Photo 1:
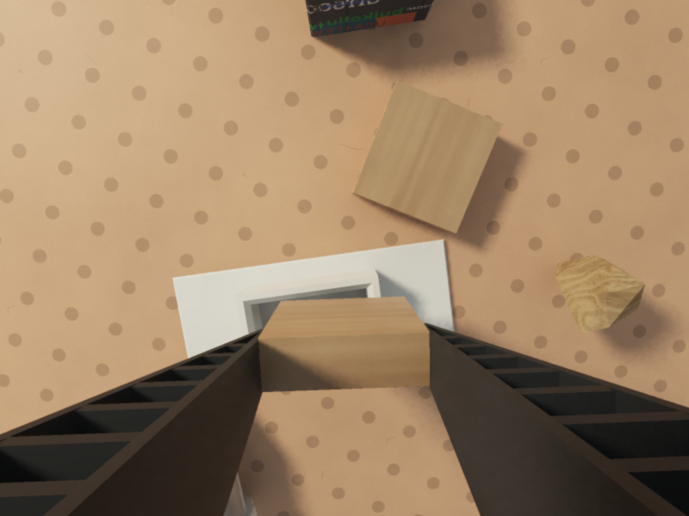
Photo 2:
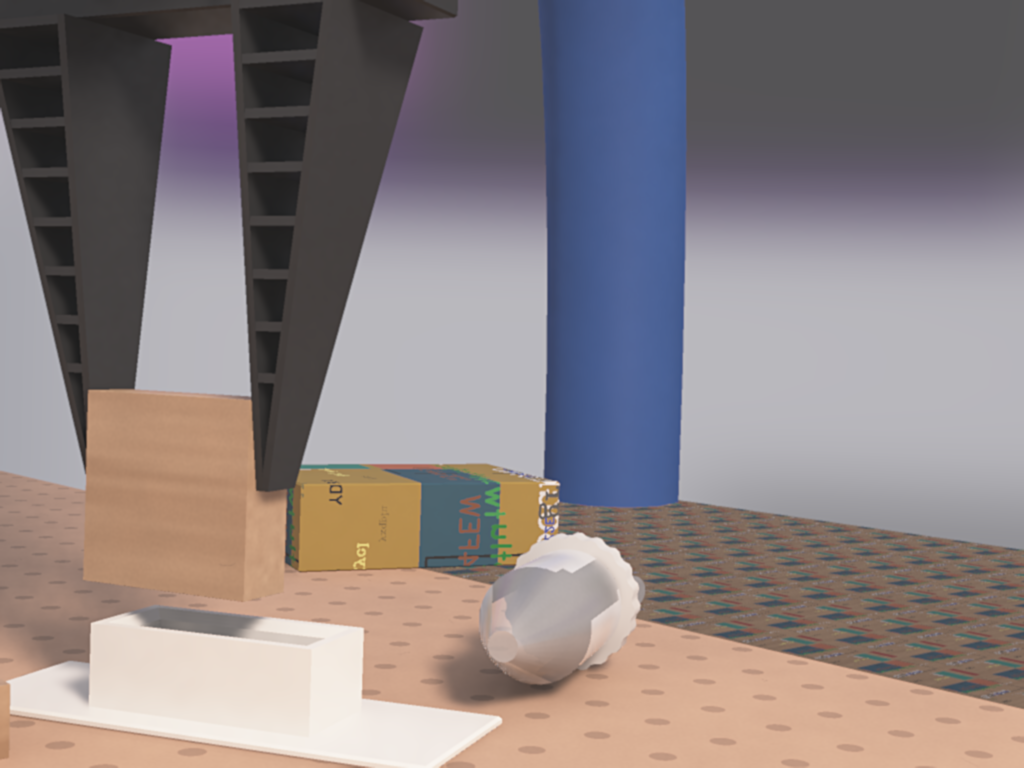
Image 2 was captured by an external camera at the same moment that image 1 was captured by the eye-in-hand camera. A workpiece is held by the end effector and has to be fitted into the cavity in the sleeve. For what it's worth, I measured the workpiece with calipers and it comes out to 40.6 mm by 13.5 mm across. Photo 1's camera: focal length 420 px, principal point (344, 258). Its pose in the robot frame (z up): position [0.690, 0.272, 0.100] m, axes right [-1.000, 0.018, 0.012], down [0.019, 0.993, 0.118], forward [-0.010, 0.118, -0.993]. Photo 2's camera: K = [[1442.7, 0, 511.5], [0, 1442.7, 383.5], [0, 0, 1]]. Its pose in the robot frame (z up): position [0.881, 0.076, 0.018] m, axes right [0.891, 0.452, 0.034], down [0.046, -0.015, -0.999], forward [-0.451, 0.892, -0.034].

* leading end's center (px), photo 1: (343, 318)
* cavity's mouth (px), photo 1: (311, 317)
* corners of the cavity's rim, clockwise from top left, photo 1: (249, 305), (367, 289), (372, 328), (256, 344)
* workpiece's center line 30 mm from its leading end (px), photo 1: (344, 349)
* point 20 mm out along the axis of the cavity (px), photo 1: (307, 334)
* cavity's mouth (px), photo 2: (228, 625)
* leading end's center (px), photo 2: (182, 586)
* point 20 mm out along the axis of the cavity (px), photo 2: (231, 527)
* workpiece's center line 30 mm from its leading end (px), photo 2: (186, 440)
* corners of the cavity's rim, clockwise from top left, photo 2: (121, 621), (160, 609), (335, 629), (302, 642)
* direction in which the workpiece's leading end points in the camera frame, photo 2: [-0.04, 1.00, 0.03]
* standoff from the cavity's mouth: 7.0 mm
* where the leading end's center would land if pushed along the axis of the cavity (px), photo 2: (181, 620)
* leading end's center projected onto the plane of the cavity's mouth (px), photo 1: (343, 313)

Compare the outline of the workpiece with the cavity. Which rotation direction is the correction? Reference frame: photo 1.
Counterclockwise

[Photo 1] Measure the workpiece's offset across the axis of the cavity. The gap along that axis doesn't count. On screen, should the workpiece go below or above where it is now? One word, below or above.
below
